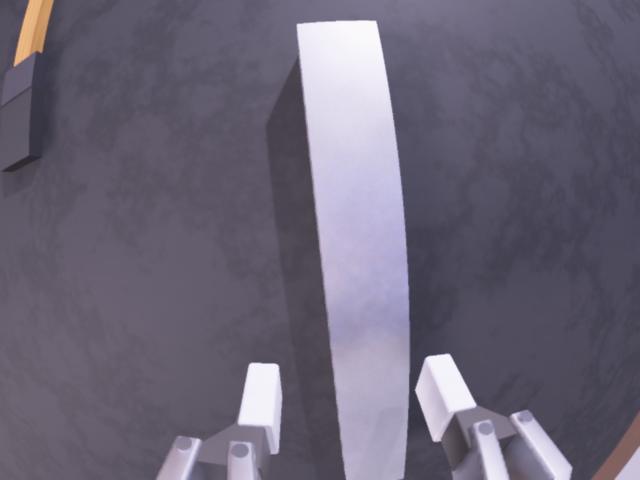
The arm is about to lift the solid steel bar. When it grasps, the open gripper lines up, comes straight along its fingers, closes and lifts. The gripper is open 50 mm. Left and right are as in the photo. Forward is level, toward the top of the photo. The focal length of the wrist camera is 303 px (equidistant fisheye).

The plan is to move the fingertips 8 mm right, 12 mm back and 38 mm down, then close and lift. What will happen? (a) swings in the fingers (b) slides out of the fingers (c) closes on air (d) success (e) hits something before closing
a
